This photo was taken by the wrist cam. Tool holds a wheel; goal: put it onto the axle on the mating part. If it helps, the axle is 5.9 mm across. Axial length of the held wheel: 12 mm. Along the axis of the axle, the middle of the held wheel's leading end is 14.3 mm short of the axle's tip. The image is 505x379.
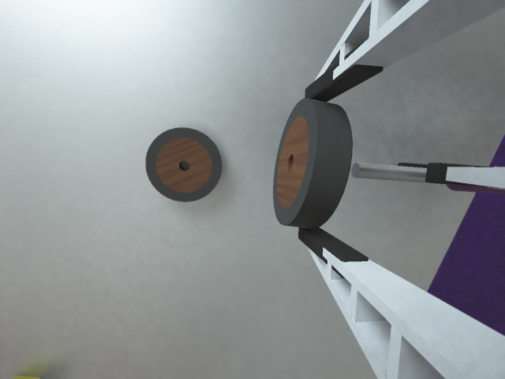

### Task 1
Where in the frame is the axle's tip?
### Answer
[355, 170]
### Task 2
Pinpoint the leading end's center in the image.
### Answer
[319, 167]
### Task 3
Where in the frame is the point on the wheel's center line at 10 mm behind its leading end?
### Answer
[294, 163]
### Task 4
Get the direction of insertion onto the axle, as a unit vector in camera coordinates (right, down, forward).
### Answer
[0.99, 0.05, 0.15]
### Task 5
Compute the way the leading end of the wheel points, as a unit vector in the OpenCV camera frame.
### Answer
[0.98, 0.14, 0.17]
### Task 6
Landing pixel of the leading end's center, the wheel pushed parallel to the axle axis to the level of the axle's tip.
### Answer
[354, 170]
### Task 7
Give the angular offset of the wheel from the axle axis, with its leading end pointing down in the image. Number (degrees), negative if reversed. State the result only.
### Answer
5
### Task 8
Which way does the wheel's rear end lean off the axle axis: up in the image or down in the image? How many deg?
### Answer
up, 5°
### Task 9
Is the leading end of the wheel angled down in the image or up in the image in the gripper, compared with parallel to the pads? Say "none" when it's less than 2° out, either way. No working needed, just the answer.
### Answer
down
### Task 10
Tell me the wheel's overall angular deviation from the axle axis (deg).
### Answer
5°
